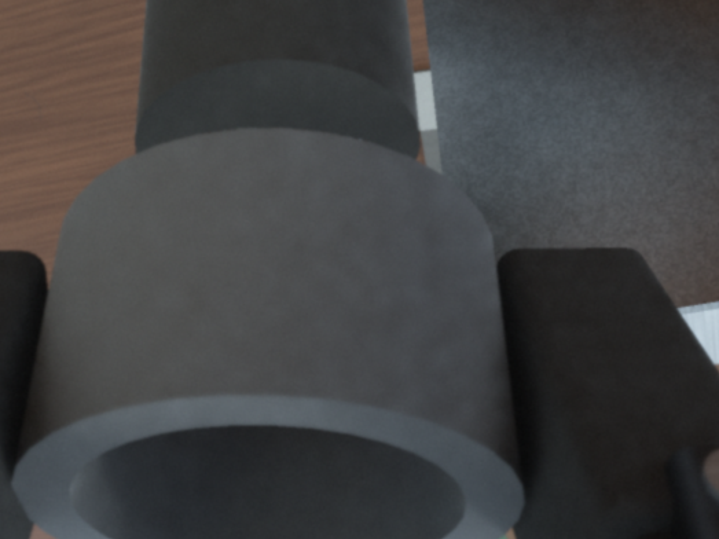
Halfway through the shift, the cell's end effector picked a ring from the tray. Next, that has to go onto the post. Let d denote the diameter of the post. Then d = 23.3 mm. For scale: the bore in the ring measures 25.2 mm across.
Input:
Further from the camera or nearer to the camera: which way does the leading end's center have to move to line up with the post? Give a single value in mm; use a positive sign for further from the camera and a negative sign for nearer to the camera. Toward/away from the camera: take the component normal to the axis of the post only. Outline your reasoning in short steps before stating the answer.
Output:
Leading end at (276, 266), post at (277, 151)
Gap along the axis ≈ 11.4 mm
Pushed straight on, it lands at (275, 143)
Its miss has a component of 7.8 px nearer to the camera
Scale that way ≈ 7.07 px/mm
Offset = 7.8 / 7.07 = 1.1 mm
=> 1.1

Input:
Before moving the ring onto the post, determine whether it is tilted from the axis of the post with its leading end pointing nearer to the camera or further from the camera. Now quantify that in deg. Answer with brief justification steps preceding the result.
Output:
Leading end at (276, 266)
10 mm back along its center line: (271, 387)
If it were straight, that would be at (276, 392)
The difference has a component of 4.6 px nearer to the camera
At about 5.48 px/mm, that's 4.6 / 5.48 = 0.8 mm
Its rear end leans asin(0.8 / 10) = 5° that way, so its leading end points further from the camera
=> 5° further

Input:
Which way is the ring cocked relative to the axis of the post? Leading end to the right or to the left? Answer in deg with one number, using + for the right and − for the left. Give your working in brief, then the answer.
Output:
Leading end at (276, 266)
10 mm back along its center line: (271, 387)
If it were straight, that would be at (276, 392)
The difference has a component of 5.0 px to the left
At about 14.36 px/mm, that's 5.0 / 14.36 = 0.3 mm
Its rear end leans asin(0.3 / 10) = 2° that way, so its leading end points to the right
=> 2

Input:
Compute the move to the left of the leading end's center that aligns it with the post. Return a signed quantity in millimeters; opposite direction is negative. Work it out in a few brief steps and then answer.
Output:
Leading end at (276, 266), post at (277, 151)
Gap along the axis ≈ 11.4 mm
Pushed straight on, it lands at (275, 143)
Its miss has a component of 2.2 px to the left
Scale that way ≈ 12.25 px/mm
Offset = 2.2 / 12.25 = 0.2 mm
=> -0.2

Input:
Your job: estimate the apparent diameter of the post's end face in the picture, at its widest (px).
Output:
285

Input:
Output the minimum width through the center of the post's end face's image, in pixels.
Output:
164

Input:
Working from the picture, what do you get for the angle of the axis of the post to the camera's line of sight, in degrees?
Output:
55

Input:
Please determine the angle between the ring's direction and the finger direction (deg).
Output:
27

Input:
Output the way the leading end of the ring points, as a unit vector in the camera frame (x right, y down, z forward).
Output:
[0.03, -0.79, 0.61]

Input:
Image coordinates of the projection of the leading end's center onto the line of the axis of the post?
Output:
(278, 273)
